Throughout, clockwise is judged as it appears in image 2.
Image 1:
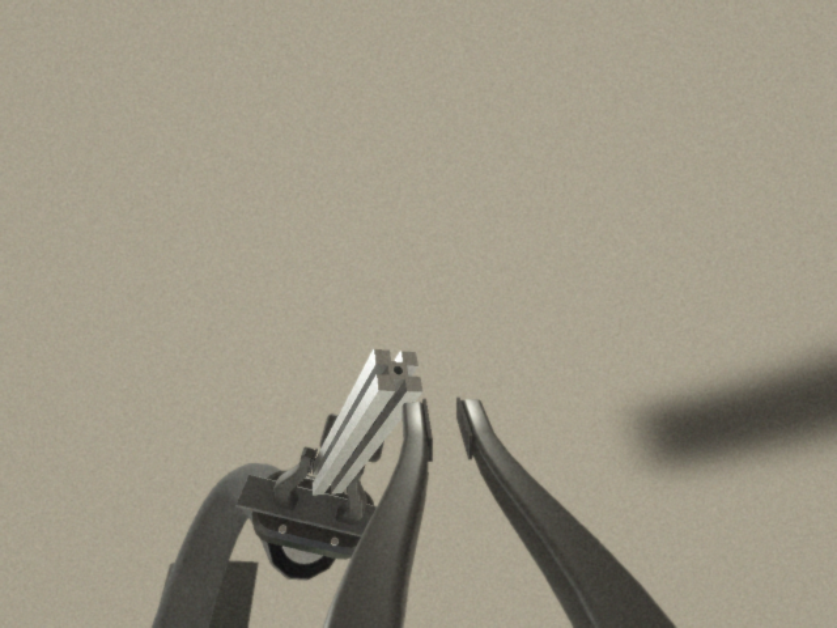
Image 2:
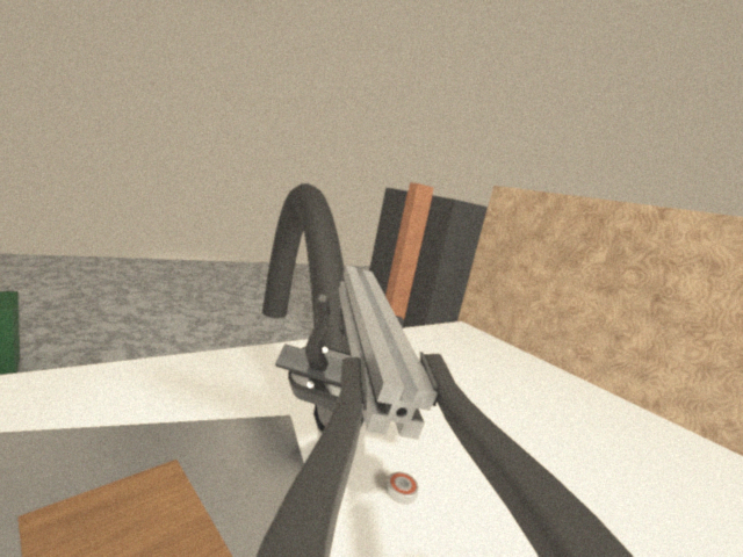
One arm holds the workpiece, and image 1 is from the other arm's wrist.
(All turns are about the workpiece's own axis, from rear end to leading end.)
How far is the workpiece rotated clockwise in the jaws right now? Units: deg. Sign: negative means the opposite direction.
+19

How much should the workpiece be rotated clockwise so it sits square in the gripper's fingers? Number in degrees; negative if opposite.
-19
